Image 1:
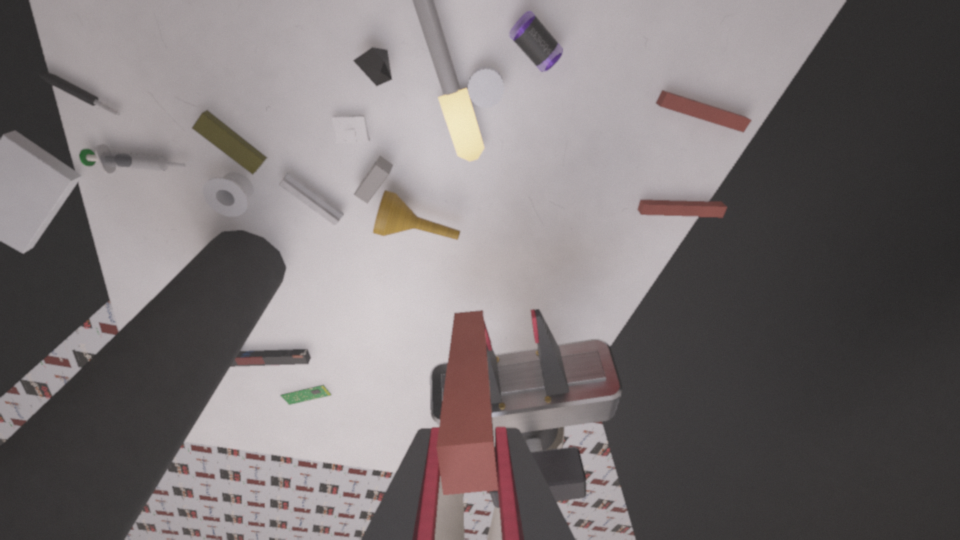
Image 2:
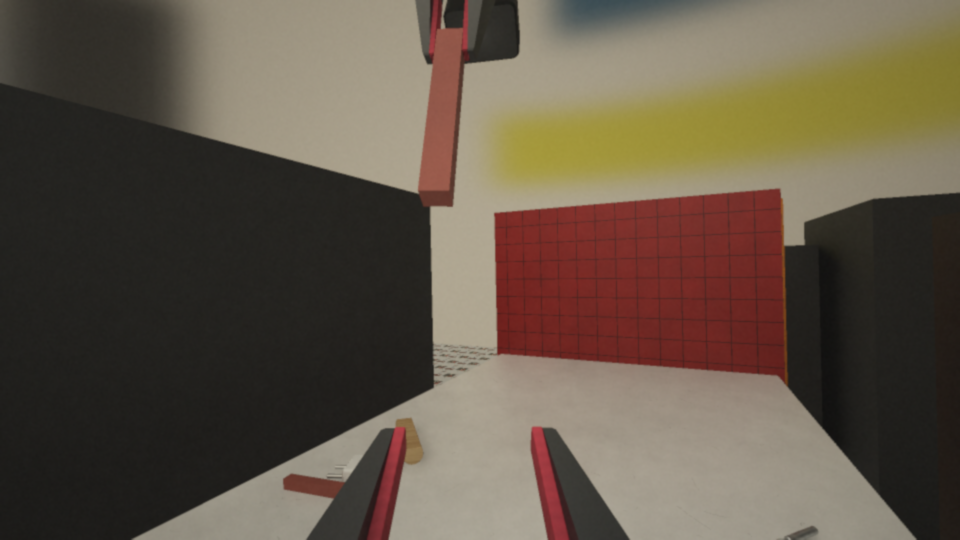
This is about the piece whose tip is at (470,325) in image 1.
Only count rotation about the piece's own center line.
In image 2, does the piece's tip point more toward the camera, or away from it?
Toward
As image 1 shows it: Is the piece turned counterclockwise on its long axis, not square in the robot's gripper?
Yes
